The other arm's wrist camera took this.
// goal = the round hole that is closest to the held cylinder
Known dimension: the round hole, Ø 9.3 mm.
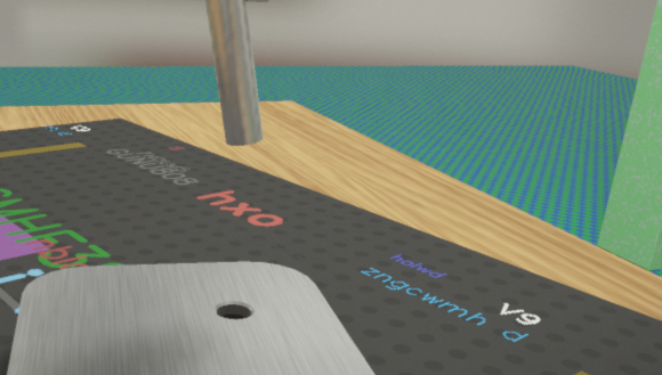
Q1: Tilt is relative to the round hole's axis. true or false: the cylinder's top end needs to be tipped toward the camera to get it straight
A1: false

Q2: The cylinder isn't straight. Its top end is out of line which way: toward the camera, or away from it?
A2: toward

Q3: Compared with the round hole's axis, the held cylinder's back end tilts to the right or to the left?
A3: Left

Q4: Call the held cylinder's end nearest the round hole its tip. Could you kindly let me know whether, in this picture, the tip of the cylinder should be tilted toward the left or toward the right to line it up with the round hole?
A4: The tip should be tilted toward the left.

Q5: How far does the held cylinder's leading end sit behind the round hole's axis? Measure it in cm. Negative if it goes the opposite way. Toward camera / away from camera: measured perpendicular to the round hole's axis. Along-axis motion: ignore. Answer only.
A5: -0.07

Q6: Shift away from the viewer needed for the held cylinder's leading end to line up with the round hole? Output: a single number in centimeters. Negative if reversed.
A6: 0.07
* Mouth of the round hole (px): (234, 310)
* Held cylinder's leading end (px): (244, 140)
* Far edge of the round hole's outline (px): (234, 302)
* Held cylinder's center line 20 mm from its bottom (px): (232, 54)
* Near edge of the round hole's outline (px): (233, 318)
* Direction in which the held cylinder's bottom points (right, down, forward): [0.13, 0.90, 0.41]
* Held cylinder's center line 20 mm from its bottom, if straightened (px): (249, 53)
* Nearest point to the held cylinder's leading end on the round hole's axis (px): (242, 139)
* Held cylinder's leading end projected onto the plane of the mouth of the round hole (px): (235, 311)
